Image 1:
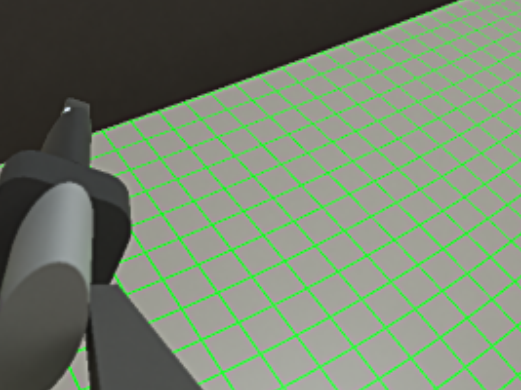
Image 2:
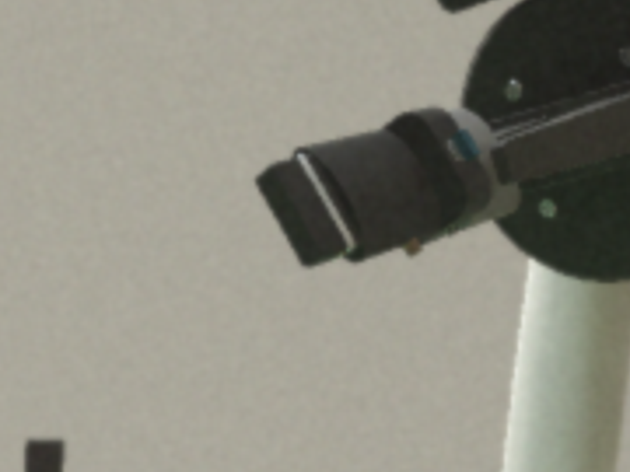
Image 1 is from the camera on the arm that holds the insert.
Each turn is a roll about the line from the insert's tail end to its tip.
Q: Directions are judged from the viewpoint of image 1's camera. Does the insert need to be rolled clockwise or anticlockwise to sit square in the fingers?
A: Anticlockwise
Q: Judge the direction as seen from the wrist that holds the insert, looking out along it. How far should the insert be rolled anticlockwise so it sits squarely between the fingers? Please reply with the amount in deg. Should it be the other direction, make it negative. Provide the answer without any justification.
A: 18
